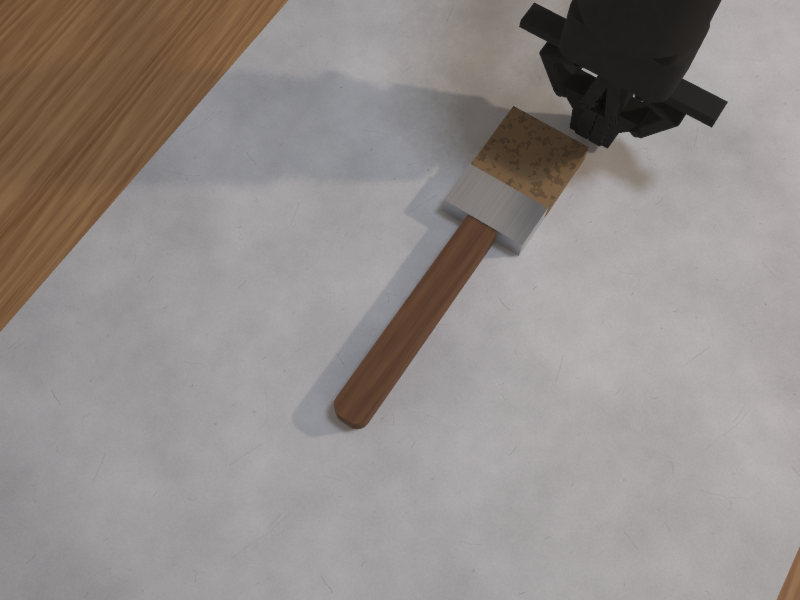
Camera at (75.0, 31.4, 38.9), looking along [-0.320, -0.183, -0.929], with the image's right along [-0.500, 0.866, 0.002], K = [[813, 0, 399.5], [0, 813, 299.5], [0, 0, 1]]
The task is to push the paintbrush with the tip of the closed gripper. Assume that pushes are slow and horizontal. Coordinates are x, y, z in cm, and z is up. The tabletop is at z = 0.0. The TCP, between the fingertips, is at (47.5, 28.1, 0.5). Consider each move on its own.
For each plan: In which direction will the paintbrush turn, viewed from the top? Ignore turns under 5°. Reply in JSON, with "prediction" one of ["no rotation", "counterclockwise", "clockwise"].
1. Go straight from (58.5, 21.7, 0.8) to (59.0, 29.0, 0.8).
{"prediction": "counterclockwise"}
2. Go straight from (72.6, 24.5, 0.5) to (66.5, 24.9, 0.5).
{"prediction": "no rotation"}
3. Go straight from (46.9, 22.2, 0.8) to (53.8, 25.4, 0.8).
{"prediction": "clockwise"}
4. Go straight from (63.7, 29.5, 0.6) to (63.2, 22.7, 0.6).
{"prediction": "clockwise"}
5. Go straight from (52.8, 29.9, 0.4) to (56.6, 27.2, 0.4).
{"prediction": "no rotation"}
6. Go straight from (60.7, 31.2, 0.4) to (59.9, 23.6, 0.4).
{"prediction": "clockwise"}
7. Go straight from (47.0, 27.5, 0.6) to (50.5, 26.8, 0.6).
{"prediction": "no rotation"}
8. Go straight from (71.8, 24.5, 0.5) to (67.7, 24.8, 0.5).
{"prediction": "no rotation"}
